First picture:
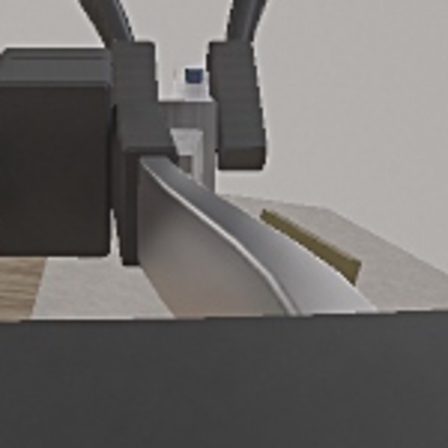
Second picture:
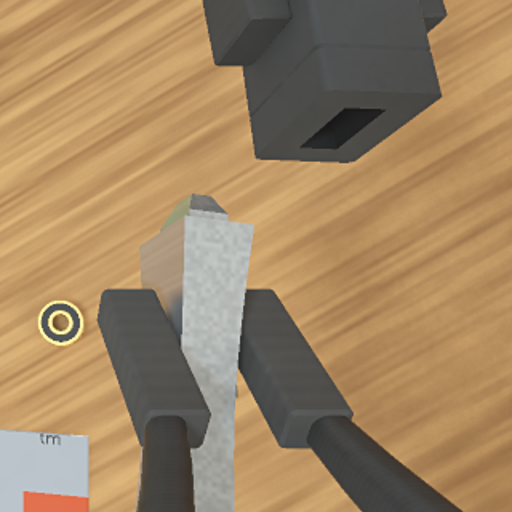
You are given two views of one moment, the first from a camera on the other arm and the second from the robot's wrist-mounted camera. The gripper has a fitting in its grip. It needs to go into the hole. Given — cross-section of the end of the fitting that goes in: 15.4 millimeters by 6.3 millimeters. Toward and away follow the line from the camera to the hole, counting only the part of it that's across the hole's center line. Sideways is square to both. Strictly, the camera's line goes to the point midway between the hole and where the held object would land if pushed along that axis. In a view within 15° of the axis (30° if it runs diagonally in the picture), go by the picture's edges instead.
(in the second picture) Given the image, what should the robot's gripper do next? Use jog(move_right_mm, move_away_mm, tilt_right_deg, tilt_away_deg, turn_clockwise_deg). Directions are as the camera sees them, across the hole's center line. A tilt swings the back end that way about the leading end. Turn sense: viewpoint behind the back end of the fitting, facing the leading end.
jog(24.4, -0.8, 8, -3, 0)
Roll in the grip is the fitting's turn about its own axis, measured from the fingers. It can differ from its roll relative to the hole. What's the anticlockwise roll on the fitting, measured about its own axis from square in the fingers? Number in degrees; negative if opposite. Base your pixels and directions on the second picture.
1
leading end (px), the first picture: (183, 177)
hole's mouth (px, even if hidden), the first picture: (56, 128)
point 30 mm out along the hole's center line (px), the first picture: (64, 86)
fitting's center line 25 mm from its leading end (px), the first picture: (188, 151)
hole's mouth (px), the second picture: (340, 129)
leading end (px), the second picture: (193, 200)
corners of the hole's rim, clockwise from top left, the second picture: (298, 147), (344, 107), (387, 109), (336, 149)
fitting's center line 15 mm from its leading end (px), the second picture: (190, 284)
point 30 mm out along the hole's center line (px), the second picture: (373, 305)
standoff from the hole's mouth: 9 mm
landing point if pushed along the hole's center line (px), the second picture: (187, 151)
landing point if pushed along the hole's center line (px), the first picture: (186, 194)
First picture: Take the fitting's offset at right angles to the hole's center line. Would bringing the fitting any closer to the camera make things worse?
No
